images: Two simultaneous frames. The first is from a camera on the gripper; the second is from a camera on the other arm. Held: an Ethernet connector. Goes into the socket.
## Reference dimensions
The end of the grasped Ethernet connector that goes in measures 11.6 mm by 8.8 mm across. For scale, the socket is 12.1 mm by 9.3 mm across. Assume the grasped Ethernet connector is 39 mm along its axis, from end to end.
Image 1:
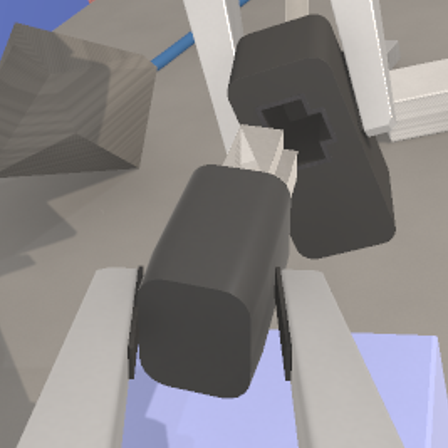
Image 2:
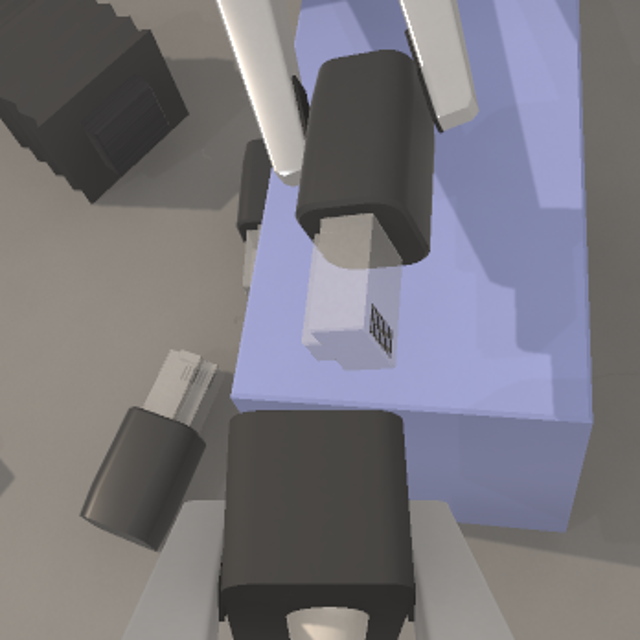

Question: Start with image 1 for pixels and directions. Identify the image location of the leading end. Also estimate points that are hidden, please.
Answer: (261, 159)
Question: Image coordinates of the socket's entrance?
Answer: (293, 134)
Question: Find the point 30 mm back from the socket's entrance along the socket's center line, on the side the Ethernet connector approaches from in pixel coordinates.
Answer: (286, 256)
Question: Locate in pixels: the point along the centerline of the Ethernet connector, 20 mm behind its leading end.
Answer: (231, 239)
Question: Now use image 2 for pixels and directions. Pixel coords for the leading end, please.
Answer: (353, 351)
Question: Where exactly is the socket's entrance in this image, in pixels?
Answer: (324, 457)
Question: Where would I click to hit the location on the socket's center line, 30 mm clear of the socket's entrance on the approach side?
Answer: (321, 233)
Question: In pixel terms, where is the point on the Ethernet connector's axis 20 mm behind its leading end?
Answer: (366, 204)
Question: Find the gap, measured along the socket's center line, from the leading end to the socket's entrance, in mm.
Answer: 11.1
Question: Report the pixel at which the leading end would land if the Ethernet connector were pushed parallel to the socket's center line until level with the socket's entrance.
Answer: (356, 443)
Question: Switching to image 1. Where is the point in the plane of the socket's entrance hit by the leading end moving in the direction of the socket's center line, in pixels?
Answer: (266, 121)
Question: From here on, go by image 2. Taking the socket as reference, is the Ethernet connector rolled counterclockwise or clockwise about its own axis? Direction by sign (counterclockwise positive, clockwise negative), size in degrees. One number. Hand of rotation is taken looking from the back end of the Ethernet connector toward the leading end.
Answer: -22
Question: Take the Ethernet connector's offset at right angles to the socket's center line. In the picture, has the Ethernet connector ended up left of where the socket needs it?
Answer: No
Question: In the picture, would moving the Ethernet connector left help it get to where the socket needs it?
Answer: Yes
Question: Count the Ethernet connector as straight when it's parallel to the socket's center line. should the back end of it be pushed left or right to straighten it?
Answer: left
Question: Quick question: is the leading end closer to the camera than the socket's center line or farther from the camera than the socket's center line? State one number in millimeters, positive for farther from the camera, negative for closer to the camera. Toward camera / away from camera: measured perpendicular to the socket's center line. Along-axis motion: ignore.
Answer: -3.7
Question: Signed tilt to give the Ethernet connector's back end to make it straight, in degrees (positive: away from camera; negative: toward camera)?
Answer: +4°
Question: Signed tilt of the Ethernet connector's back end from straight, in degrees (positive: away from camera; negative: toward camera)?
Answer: -4°
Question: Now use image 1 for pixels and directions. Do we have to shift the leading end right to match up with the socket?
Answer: Yes
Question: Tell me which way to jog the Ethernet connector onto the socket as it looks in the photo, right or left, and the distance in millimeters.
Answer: Right, 4.7 millimeters
